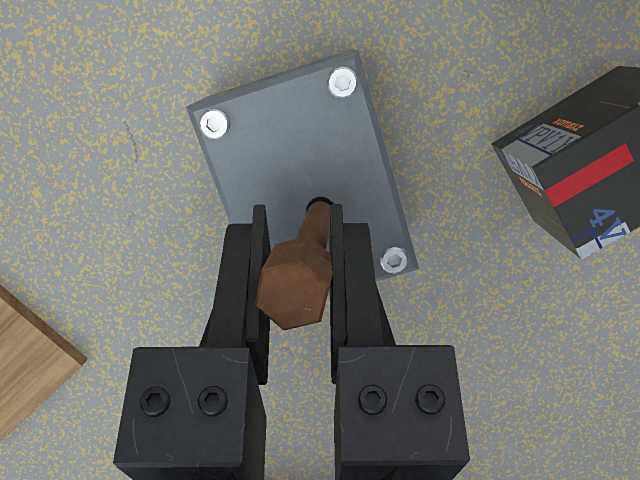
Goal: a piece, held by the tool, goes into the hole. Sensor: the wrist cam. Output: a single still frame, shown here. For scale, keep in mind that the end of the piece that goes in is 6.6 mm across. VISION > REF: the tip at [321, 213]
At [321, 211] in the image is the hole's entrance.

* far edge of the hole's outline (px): [321, 225]
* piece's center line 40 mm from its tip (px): [298, 277]
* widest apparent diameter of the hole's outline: 30 px
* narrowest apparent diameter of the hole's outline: 28 px
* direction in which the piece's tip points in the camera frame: [0.10, -0.32, 0.94]
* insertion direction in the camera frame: [-0.01, -0.32, 0.95]
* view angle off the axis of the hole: 16°
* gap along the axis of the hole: 1.3 mm
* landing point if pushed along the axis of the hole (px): [321, 212]
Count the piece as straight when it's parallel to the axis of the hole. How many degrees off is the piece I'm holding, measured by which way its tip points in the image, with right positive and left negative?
6°
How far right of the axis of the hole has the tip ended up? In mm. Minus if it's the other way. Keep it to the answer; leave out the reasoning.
0.0
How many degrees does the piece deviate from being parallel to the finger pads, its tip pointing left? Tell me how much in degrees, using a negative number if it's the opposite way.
-6
